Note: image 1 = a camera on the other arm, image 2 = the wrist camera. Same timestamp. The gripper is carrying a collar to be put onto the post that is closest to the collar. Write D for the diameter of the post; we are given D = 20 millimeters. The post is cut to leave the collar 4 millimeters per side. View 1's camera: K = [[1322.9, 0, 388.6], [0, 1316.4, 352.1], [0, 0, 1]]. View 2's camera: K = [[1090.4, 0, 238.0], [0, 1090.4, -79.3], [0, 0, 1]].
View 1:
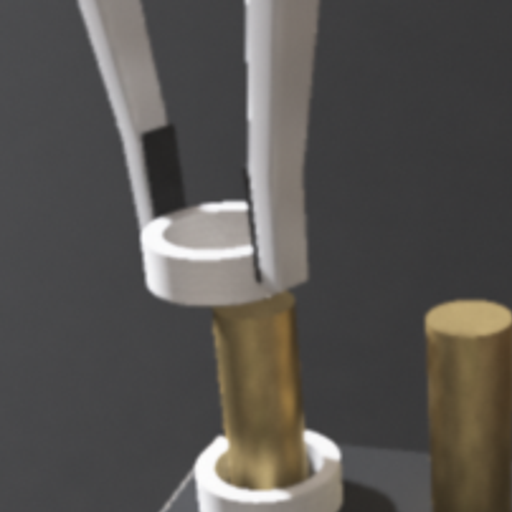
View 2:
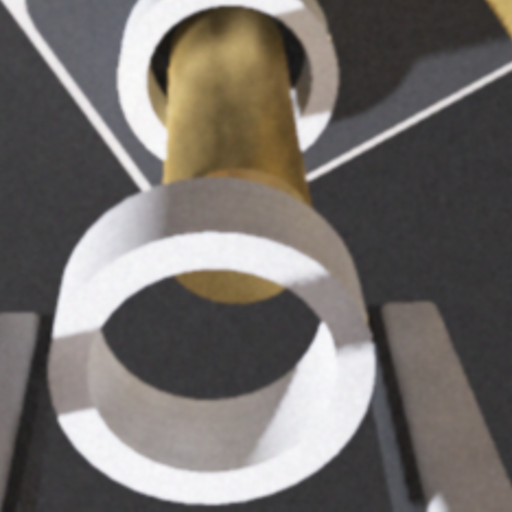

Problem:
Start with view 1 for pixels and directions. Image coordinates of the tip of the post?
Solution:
(253, 302)
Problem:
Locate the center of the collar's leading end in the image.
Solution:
(225, 275)
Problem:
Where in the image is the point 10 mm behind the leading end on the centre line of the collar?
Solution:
(221, 236)
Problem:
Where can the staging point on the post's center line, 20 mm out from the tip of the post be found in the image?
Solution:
(246, 224)
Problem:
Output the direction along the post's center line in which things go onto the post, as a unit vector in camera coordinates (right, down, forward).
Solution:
[0.04, 0.90, 0.44]
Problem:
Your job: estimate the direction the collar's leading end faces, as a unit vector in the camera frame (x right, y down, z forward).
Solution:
[0.04, 0.90, 0.44]
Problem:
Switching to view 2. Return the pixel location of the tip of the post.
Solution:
(238, 237)
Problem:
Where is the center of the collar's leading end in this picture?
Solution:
(211, 307)
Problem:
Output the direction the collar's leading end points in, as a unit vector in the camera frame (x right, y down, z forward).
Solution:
[-0.03, -0.30, 0.95]
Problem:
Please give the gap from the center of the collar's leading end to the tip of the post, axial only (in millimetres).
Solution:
7.6 mm
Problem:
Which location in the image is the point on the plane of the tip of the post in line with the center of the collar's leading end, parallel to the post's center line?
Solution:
(210, 269)
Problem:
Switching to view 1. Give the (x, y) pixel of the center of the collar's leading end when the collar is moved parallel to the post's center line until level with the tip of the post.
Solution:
(228, 304)
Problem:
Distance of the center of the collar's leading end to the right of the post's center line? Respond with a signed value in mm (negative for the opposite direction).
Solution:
-5.9
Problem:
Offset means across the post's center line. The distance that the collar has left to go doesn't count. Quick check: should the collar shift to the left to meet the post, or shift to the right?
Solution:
It should shift to the right.
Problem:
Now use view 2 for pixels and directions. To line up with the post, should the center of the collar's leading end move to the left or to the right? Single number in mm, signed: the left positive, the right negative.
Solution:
-3.7
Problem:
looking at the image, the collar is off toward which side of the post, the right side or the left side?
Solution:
the left side
